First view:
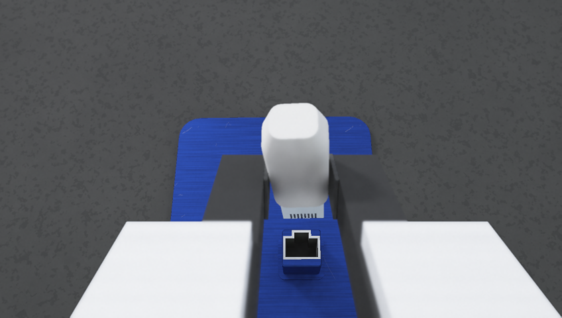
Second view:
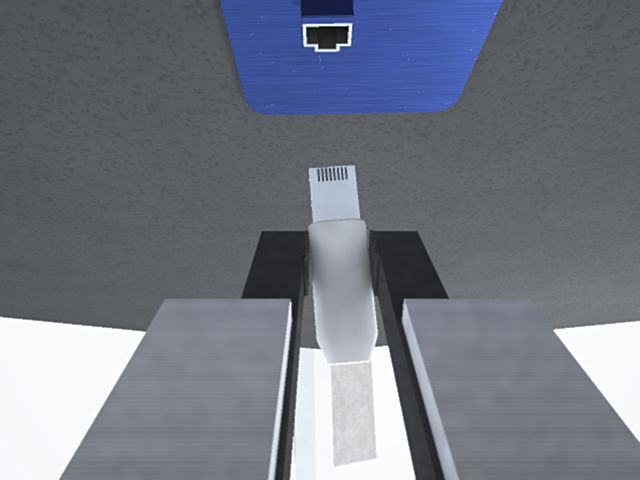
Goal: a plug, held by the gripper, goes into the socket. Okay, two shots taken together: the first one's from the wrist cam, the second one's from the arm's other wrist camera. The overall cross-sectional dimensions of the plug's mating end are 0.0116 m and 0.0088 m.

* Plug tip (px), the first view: (303, 207)
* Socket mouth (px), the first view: (301, 247)
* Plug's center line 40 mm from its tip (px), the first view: (295, 141)
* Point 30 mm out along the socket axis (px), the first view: (302, 224)
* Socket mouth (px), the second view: (327, 35)
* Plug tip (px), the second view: (331, 171)
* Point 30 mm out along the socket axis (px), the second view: (330, 126)
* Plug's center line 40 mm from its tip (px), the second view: (345, 326)
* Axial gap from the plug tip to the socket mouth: 43 mm
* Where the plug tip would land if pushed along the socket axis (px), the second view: (327, 38)
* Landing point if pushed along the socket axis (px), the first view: (301, 244)

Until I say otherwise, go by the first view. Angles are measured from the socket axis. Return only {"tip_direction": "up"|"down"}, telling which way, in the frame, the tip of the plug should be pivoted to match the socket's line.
{"tip_direction": "up"}

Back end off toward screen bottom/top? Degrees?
Toward screen top, 3°

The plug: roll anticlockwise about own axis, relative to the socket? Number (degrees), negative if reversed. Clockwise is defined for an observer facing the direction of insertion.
0

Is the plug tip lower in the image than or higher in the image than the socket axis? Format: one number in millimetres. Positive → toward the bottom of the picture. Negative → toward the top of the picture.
-1

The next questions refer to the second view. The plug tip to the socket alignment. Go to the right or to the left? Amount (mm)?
0 mm
